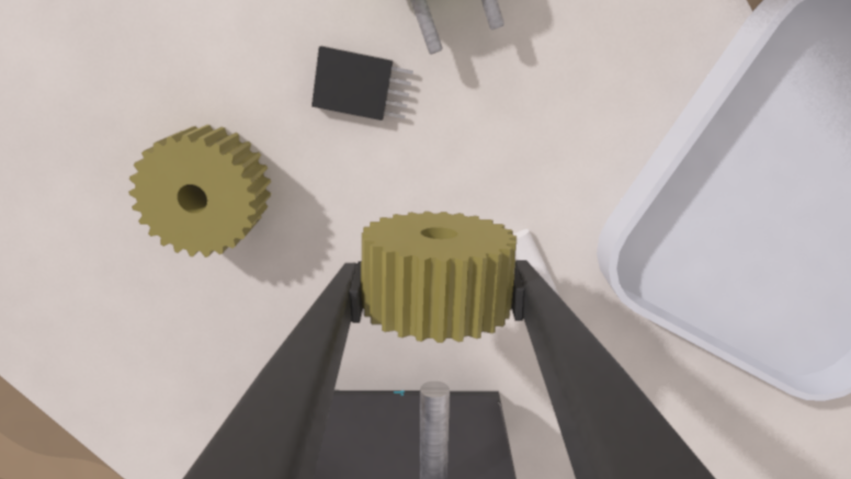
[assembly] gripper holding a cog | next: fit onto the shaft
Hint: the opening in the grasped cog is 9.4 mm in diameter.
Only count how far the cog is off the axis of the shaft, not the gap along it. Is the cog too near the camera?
No

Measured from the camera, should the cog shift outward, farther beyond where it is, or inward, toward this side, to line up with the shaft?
Inward

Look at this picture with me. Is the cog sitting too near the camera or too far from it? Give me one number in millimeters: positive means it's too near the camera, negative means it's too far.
-5.2 mm
